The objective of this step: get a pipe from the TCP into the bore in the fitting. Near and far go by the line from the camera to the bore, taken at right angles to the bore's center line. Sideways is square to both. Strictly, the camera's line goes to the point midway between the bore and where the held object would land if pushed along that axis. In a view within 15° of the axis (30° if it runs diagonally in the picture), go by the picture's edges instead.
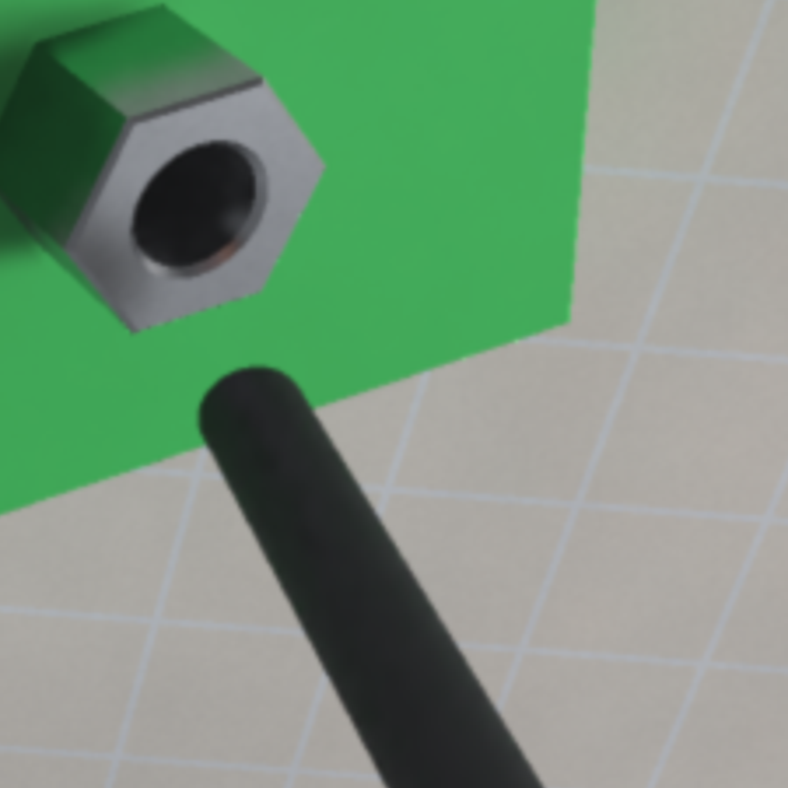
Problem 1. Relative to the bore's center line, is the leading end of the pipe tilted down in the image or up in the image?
up
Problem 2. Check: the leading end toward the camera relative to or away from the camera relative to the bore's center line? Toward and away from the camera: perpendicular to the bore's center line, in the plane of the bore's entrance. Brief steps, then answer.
Leading end at (250, 412), bore at (199, 210)
Gap along the axis ≈ 8.5 mm
Pushed straight in, it lands at (178, 345)
Its miss has a component of 78.2 px away from the camera
Scale that way ≈ 11.1 px/mm
Offset = 78.2 / 11.1 = 7.0 mm
So: away
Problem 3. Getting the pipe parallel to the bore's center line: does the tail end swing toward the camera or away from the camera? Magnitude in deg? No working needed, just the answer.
away, 15°
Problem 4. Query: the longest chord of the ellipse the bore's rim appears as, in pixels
141 px
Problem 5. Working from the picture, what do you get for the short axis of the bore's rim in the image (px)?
102 px
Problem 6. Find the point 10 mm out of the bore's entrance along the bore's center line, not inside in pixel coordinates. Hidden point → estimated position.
(289, 285)
